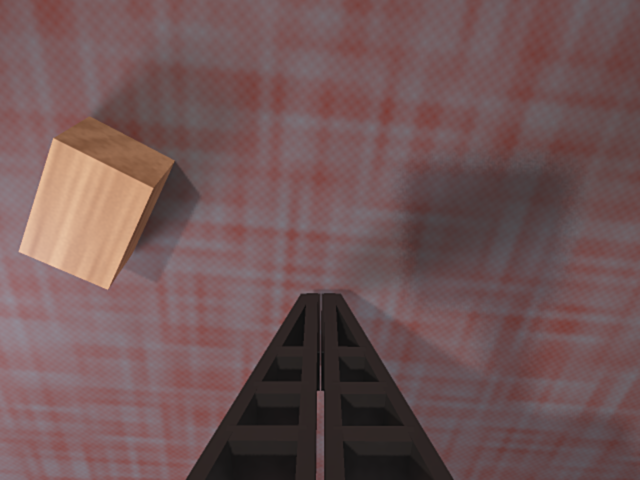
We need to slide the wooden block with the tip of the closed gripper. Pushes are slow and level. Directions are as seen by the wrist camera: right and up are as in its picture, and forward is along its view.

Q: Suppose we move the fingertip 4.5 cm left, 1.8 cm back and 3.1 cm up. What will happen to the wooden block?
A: It slides, and turns counterclockwise by about 30° (seen from above).
